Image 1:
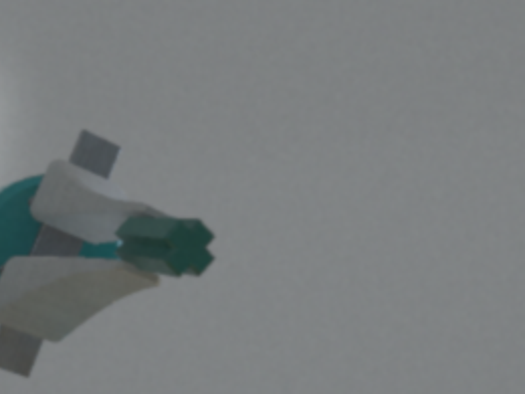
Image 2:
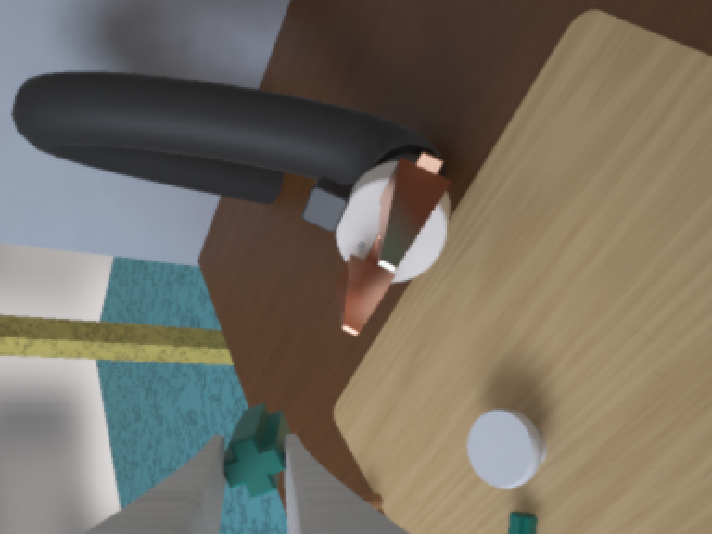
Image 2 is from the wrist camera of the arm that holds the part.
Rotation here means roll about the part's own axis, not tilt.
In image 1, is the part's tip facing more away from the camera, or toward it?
Toward
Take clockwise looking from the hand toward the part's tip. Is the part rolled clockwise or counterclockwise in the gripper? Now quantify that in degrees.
Counterclockwise, 22°
